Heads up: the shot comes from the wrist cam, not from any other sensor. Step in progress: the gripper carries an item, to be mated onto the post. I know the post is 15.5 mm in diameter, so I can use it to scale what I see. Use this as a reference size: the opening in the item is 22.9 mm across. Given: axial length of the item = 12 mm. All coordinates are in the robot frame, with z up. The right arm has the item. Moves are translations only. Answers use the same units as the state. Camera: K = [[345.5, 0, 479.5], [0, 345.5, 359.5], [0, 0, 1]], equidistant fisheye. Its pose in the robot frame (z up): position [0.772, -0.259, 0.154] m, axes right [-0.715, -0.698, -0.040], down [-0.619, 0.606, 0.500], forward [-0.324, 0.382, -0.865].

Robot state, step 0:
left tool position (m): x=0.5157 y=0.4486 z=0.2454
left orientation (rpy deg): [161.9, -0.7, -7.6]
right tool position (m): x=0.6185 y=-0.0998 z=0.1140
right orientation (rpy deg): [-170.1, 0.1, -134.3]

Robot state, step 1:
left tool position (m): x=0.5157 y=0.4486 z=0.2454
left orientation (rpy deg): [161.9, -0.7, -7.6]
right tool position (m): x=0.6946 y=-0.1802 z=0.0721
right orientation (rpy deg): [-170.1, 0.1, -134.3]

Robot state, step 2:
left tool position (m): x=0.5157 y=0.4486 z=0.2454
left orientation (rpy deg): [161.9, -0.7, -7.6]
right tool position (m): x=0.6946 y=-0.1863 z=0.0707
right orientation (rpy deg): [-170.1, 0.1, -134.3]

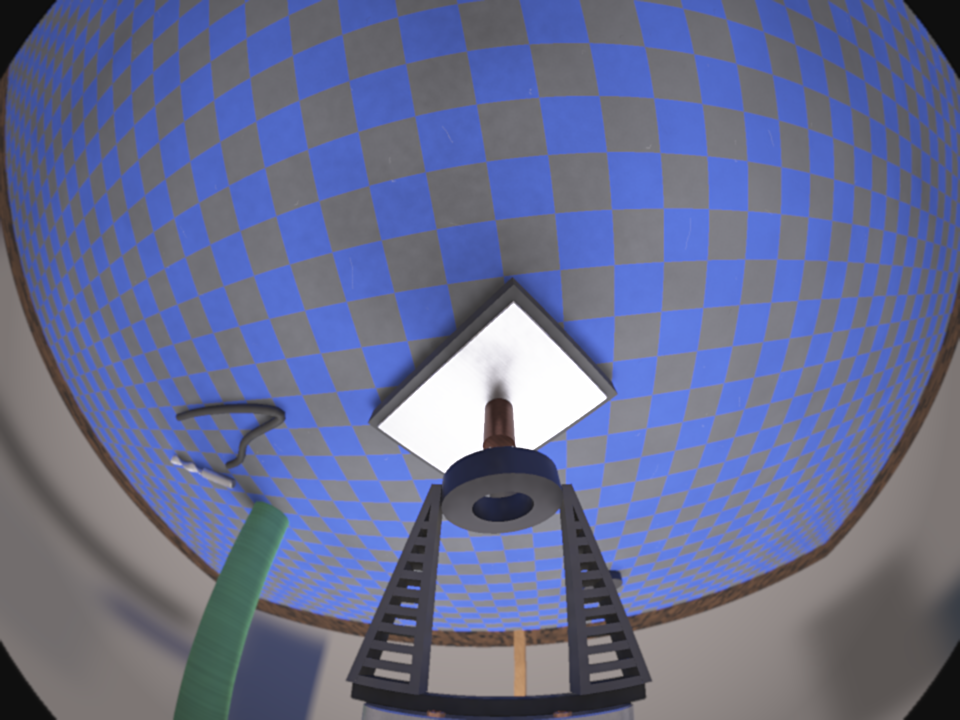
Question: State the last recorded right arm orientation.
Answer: [-170.1, 0.1, -134.3]
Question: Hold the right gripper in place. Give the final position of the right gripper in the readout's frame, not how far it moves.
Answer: x=0.6946 y=-0.1863 z=0.0707
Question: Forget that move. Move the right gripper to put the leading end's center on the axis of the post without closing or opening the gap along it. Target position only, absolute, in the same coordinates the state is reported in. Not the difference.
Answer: x=0.6907 y=-0.1820 z=0.0707
